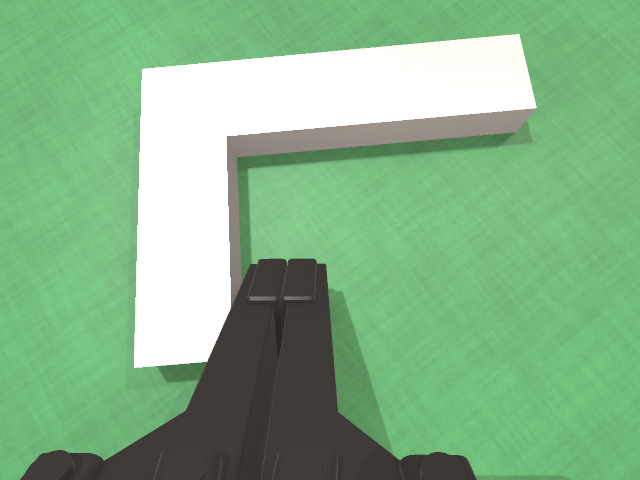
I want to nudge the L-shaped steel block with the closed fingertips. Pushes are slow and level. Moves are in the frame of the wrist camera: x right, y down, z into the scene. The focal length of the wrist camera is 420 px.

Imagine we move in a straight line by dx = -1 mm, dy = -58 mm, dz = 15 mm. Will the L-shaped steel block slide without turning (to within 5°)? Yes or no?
Yes
